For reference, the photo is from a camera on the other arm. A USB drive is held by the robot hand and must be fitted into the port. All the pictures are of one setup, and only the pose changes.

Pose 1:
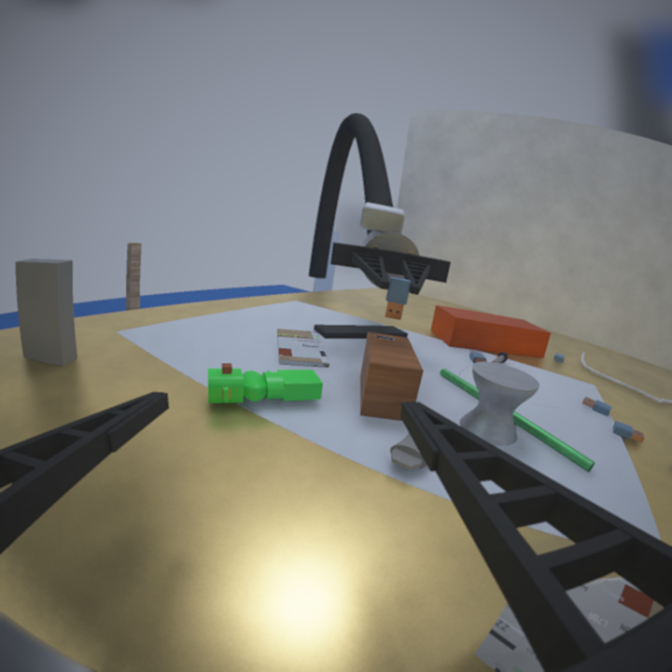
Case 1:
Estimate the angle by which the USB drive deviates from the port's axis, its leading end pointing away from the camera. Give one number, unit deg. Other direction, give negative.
+2.0
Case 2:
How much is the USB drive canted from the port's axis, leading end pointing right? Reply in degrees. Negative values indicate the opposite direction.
-1.2
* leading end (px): (392, 318)
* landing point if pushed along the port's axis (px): (389, 337)
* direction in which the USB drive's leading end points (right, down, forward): [-0.16, 0.93, 0.32]

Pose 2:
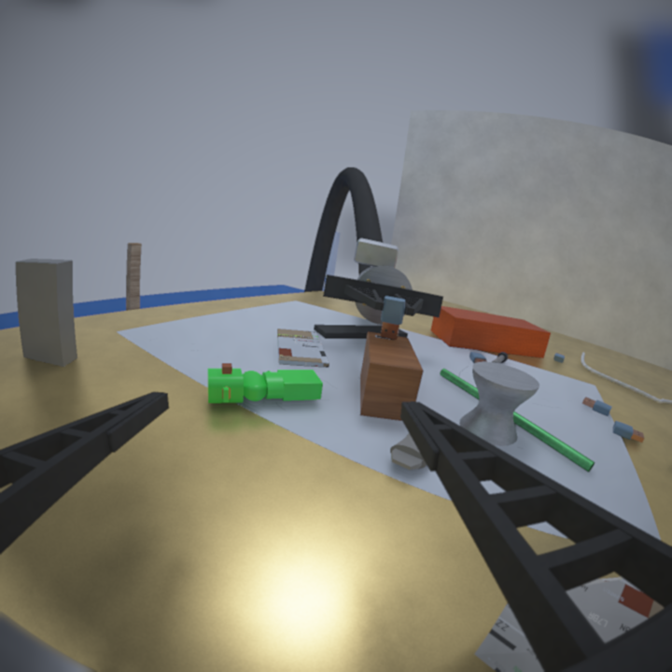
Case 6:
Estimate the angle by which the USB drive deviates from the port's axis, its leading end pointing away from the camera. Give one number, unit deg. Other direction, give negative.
+5.8
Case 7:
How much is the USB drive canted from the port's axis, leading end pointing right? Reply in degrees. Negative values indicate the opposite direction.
+1.4
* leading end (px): (389, 337)
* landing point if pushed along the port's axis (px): (388, 338)
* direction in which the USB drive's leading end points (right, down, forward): [-0.10, 0.92, 0.38]

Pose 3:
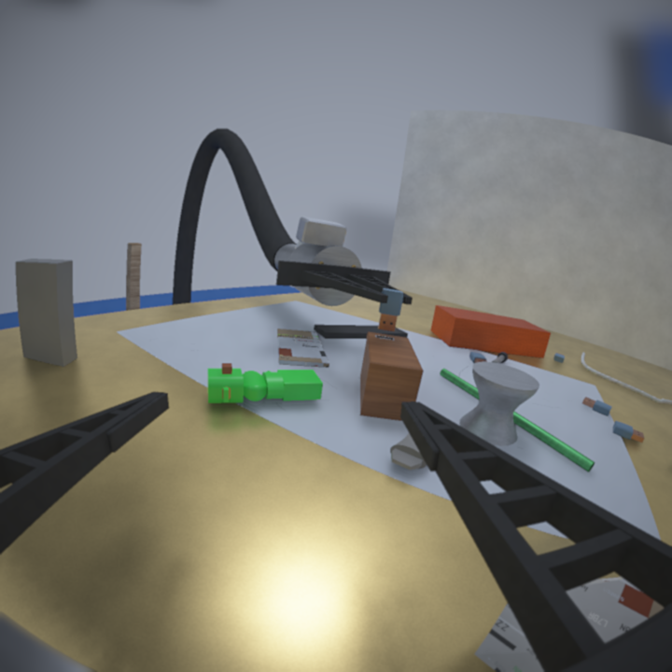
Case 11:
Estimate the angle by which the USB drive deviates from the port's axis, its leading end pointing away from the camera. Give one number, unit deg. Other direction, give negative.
0.0
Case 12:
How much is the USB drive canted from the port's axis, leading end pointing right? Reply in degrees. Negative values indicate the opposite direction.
0.0
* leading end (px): (386, 329)
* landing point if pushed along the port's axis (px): (384, 337)
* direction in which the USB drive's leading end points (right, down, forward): [-0.14, 0.95, 0.29]

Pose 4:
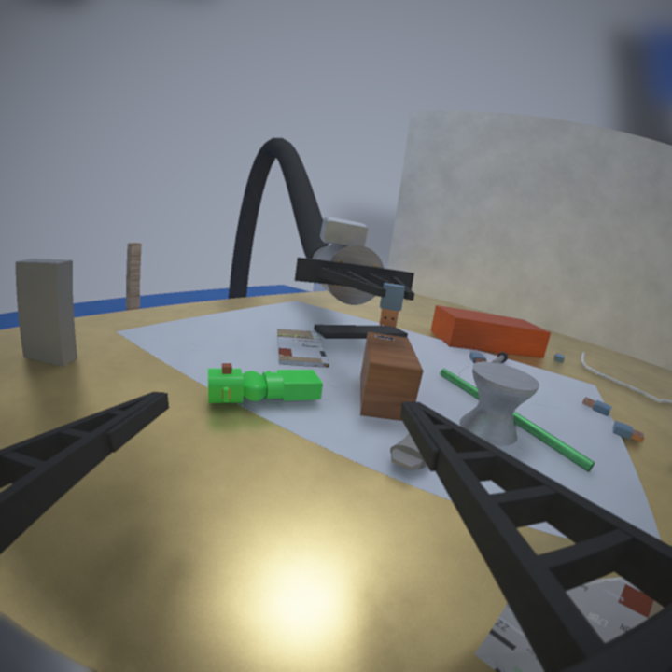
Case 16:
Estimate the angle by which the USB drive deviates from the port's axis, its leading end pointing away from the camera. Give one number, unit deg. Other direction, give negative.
+0.5
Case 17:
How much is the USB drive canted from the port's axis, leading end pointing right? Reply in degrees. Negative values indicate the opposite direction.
+0.7
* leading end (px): (387, 325)
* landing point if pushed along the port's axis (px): (385, 339)
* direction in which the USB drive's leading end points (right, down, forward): [-0.13, 0.95, 0.29]

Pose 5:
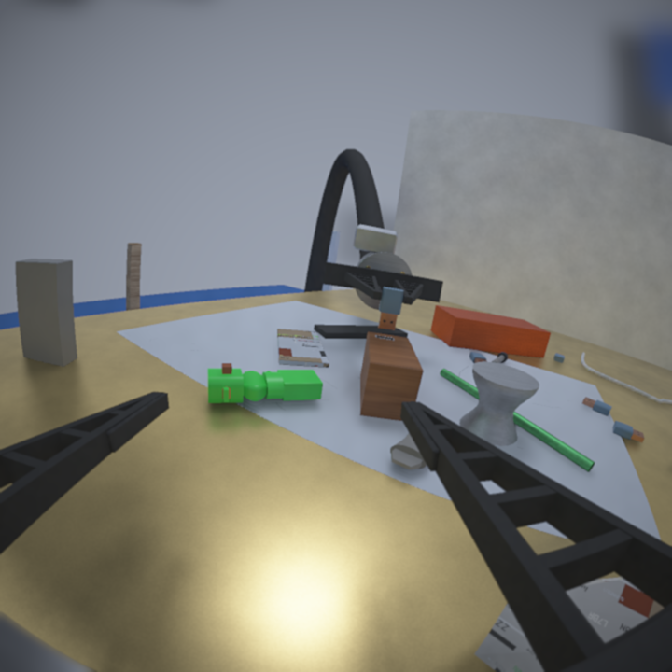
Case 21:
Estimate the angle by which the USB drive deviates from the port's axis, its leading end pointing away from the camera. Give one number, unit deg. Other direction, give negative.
0.0
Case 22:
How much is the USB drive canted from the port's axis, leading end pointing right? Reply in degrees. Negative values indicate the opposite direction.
0.0
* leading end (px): (386, 328)
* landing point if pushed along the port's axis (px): (384, 337)
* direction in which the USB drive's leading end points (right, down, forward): [-0.14, 0.95, 0.29]
